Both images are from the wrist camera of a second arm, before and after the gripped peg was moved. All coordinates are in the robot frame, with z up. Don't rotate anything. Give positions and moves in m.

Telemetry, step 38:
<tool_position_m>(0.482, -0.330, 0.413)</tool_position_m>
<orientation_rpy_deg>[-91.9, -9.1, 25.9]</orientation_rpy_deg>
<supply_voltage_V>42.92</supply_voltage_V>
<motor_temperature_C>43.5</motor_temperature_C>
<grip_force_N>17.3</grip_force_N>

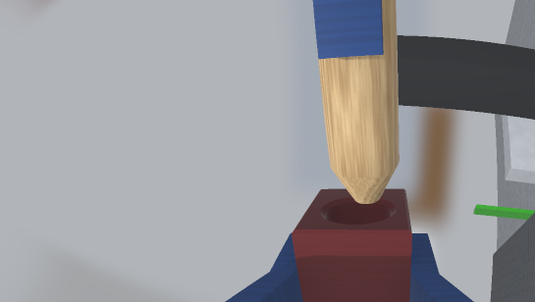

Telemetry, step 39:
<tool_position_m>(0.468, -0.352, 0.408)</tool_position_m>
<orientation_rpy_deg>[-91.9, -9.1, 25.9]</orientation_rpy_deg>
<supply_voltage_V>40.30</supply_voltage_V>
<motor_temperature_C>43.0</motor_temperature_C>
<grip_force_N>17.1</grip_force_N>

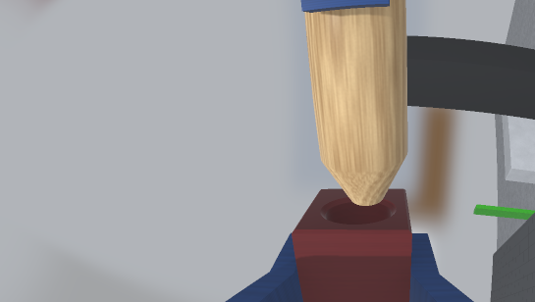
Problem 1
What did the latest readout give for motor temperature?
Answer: 43.0 C
